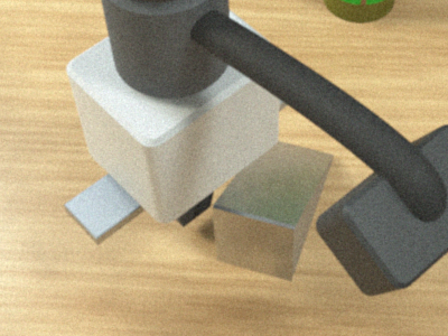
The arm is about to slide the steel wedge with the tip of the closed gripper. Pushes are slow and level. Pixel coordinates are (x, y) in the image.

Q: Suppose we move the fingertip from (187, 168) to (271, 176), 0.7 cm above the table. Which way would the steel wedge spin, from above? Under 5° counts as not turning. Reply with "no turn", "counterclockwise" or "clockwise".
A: clockwise
